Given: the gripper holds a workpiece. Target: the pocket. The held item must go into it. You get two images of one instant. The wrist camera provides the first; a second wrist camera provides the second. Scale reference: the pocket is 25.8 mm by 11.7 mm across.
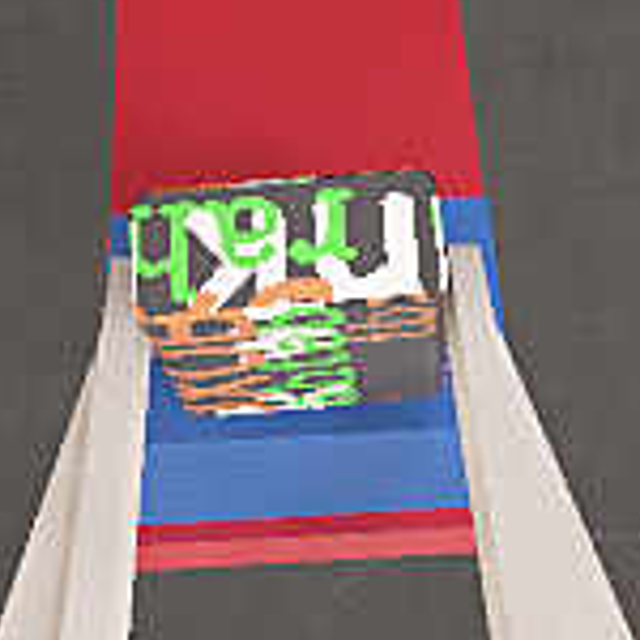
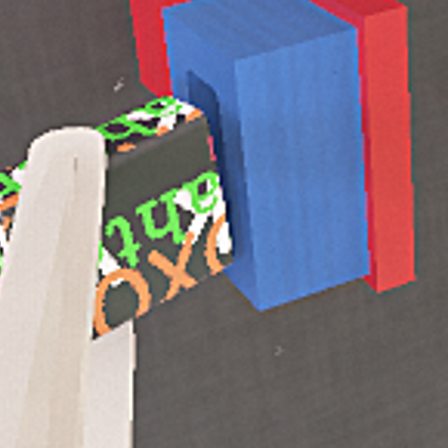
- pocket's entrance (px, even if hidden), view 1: [305, 315]
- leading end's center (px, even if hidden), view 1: [312, 350]
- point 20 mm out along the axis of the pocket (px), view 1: [302, 208]
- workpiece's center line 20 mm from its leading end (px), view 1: [297, 289]
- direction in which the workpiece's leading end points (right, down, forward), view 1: [0.05, 0.50, 0.87]
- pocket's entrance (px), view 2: [210, 158]
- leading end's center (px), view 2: [200, 179]
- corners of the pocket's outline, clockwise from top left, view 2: [185, 66], [217, 92], [235, 250], [203, 218]
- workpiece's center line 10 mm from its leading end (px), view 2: [143, 208]
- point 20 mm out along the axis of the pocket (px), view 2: [83, 196]
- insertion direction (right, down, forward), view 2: [0.92, -0.28, 0.29]
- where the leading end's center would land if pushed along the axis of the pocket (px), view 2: [227, 171]
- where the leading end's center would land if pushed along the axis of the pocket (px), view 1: [312, 371]
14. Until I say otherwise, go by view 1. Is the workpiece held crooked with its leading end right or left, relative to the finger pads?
right
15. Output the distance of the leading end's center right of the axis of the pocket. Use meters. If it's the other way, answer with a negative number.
0.0006
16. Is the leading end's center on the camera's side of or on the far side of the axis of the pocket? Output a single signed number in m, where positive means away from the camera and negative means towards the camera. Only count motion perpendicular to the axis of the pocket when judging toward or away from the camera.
-0.0061
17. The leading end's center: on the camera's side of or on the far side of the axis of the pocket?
camera's side
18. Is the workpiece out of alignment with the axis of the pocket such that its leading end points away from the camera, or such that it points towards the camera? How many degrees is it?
13° away
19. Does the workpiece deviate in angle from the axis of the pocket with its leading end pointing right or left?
right
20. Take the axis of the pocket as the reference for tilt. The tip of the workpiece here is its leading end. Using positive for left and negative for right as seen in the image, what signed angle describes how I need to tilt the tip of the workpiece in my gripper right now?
3°
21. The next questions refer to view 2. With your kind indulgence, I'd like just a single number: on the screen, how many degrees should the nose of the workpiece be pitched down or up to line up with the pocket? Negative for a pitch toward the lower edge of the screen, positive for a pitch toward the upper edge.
-9°
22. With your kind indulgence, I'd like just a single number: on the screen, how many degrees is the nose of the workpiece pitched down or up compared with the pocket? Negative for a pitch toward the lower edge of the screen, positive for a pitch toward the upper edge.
+9°
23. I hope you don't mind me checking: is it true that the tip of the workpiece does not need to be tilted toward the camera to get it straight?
No
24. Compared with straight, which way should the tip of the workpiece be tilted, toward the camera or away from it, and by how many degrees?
Toward the camera, 9°
